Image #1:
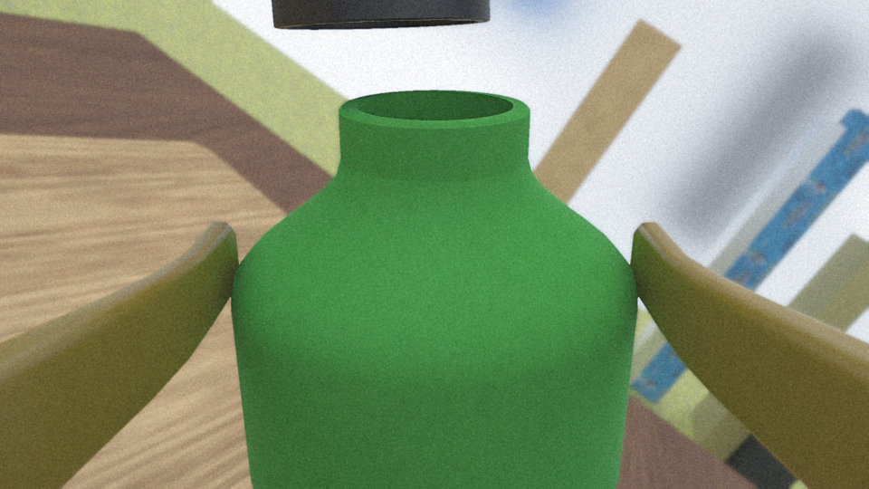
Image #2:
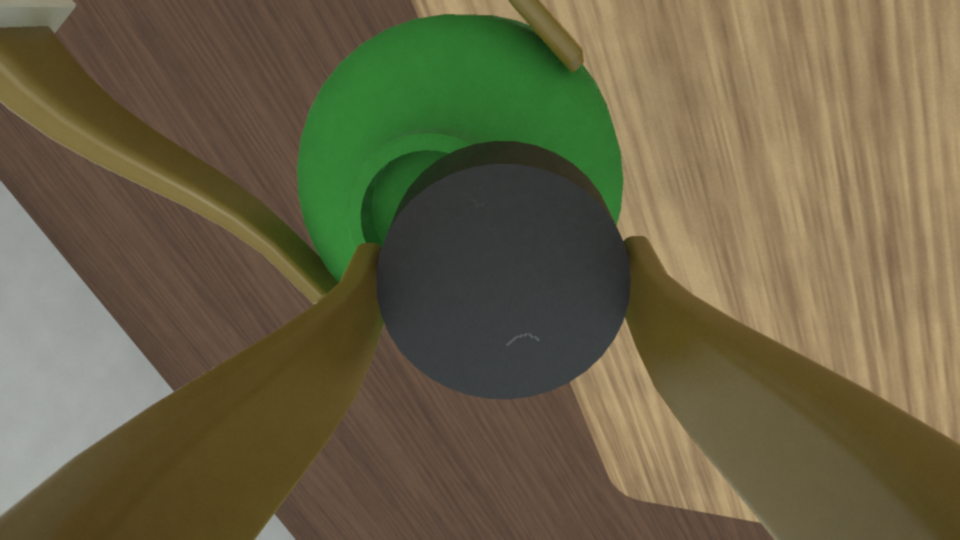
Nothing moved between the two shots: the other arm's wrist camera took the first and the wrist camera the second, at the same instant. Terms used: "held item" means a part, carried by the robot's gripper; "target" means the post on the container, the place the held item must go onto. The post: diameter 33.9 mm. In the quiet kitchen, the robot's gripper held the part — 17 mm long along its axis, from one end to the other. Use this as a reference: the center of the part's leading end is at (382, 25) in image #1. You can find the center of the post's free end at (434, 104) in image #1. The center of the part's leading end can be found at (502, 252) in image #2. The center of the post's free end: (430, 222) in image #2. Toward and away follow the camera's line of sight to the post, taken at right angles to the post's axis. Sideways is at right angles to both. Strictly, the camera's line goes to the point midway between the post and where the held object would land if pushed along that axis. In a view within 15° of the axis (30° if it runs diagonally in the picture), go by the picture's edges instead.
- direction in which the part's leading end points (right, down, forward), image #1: [0.03, 0.97, 0.26]
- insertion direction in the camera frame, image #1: [0.00, 0.93, 0.37]
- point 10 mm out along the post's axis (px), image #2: (421, 235)
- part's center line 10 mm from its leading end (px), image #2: (502, 272)
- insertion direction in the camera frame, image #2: [0.12, -0.30, 0.95]
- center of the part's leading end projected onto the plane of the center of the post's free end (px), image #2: (508, 233)
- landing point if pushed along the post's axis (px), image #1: (384, 93)
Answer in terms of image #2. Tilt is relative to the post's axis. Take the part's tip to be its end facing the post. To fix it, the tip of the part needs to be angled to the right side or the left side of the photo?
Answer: It needs to be angled to the right side.
